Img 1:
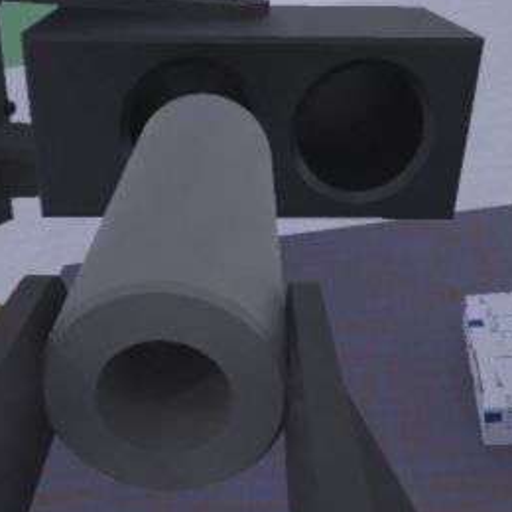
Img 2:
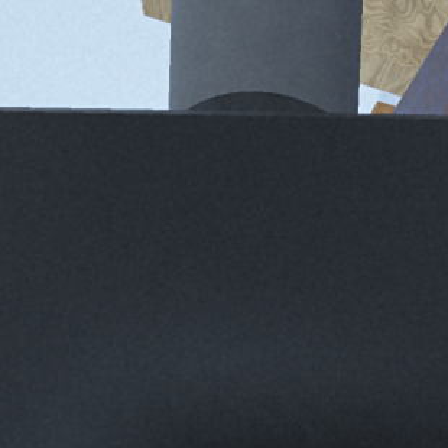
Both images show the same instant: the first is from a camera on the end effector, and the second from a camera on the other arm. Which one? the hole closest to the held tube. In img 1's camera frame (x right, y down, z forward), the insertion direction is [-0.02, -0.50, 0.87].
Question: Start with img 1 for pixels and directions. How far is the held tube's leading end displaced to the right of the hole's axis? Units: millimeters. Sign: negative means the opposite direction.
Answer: +2.6
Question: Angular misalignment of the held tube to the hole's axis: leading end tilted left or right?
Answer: right
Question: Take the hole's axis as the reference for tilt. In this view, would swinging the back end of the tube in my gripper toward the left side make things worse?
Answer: Yes
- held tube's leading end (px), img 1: [203, 163]
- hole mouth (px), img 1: [192, 132]
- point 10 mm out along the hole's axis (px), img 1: [191, 146]
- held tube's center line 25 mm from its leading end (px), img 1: [195, 210]
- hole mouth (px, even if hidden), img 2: [254, 304]
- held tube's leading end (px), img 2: [262, 162]
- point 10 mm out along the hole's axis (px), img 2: [257, 230]
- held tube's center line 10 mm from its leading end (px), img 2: [265, 88]
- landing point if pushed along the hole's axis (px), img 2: [257, 311]
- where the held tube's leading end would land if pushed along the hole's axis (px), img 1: [204, 133]
